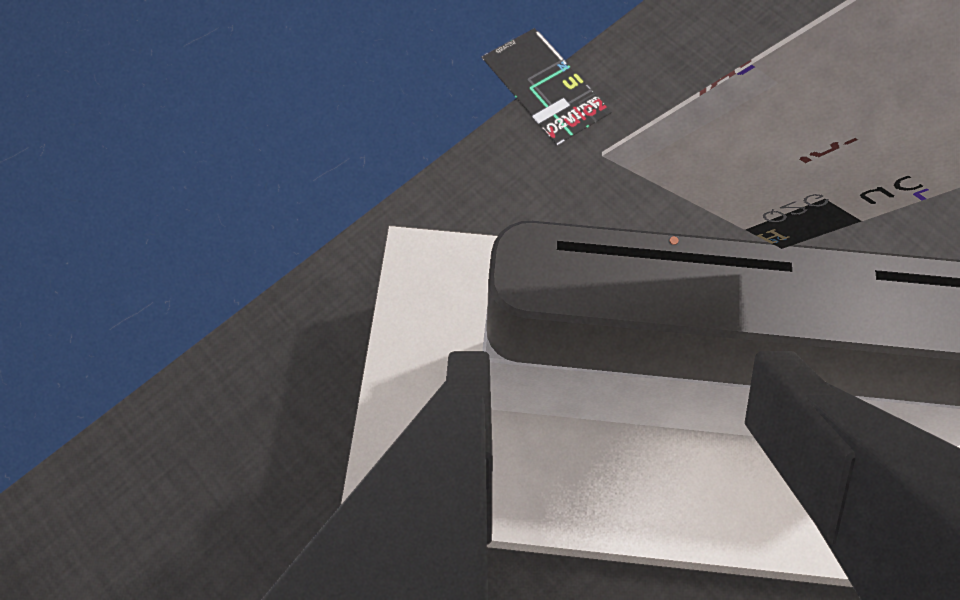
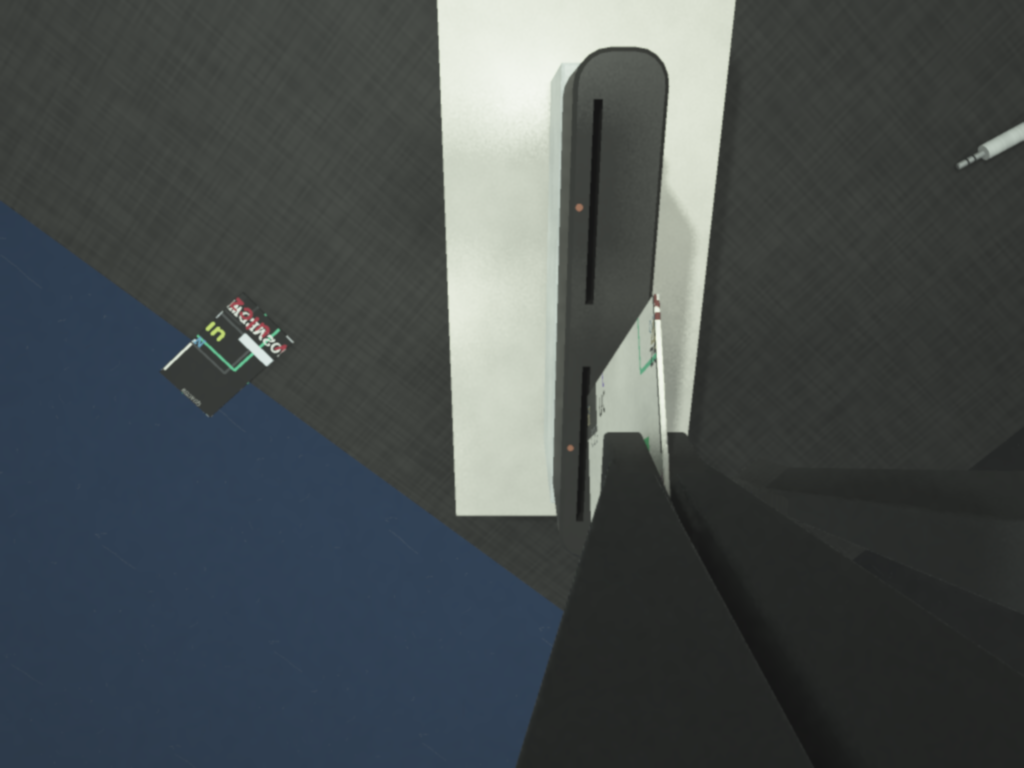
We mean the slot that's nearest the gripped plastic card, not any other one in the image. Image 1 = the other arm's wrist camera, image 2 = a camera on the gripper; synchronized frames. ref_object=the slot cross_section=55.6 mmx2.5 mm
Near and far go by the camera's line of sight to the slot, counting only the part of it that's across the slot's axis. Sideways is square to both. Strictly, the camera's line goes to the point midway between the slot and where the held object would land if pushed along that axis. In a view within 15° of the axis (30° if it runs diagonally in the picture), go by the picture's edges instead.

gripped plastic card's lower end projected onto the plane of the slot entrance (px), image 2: [582, 451]
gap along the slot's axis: 24 mm
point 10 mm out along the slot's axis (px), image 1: [686, 236]
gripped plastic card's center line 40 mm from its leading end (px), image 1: [905, 112]

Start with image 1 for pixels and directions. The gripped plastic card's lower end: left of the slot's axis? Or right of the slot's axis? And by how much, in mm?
left, 1 mm
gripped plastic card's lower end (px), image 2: [591, 488]
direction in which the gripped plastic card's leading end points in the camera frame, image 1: [-0.55, 0.25, 0.80]
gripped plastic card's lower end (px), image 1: [699, 205]
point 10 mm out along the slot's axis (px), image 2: [586, 462]
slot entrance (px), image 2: [582, 447]
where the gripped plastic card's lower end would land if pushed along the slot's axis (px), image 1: [668, 255]
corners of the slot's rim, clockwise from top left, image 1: [557, 240], [791, 262], [792, 272], [556, 250]
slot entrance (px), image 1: [673, 256]

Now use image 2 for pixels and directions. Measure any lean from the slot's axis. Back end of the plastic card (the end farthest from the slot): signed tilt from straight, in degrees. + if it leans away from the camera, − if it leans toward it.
-32°

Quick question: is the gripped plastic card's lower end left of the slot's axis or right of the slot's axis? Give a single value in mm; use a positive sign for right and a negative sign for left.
0

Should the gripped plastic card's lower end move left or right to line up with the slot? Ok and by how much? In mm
0 mm

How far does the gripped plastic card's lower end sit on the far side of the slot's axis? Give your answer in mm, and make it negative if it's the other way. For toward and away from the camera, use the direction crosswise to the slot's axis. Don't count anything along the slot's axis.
+1

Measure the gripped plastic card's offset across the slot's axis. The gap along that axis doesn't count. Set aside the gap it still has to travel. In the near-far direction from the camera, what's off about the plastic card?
It's too far from the camera.
